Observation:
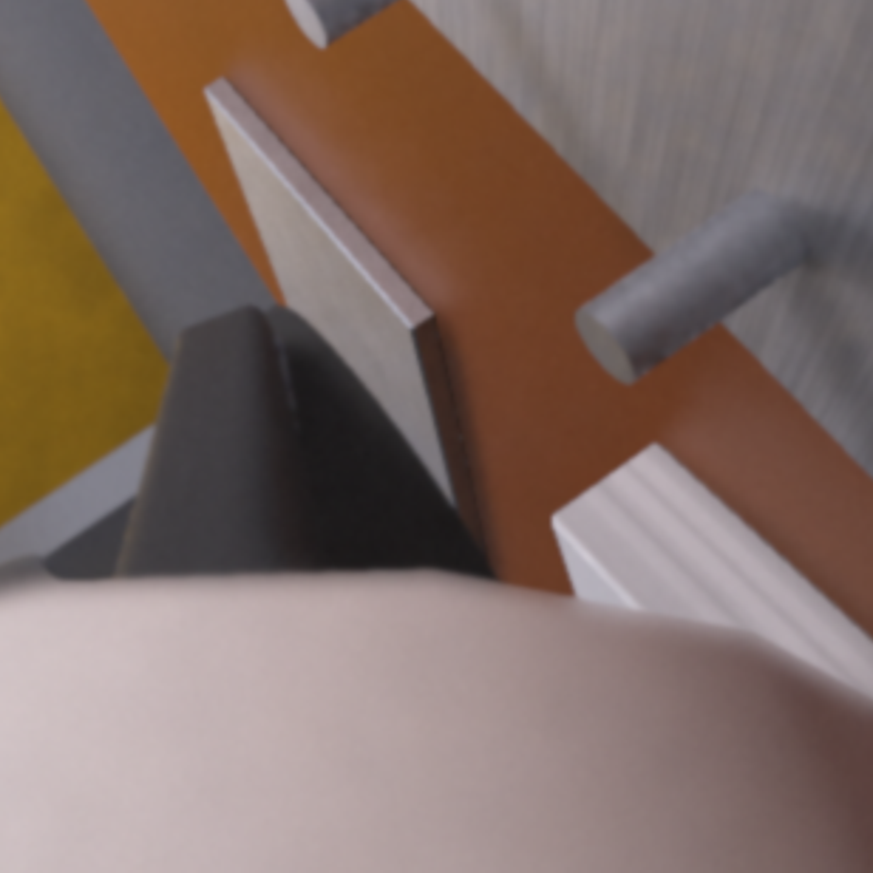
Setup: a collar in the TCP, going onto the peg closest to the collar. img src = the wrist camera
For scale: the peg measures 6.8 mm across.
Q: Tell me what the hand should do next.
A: It's lined up and straight, so guide it straight on.

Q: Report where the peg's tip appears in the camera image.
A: (603, 347)

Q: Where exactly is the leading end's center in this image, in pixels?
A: (395, 476)

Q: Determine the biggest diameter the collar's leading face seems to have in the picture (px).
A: 433 px

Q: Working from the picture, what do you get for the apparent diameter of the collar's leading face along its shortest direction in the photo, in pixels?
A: 57 px

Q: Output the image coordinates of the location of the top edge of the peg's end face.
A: (576, 311)

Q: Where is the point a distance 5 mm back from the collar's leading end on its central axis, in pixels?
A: (341, 514)

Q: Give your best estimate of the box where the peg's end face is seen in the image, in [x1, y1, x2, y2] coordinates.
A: [574, 310, 633, 384]

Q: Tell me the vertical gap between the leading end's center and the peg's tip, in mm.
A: 18.7 mm

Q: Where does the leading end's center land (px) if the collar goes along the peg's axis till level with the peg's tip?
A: (593, 338)

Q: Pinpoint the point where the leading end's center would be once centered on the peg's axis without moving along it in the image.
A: (404, 486)
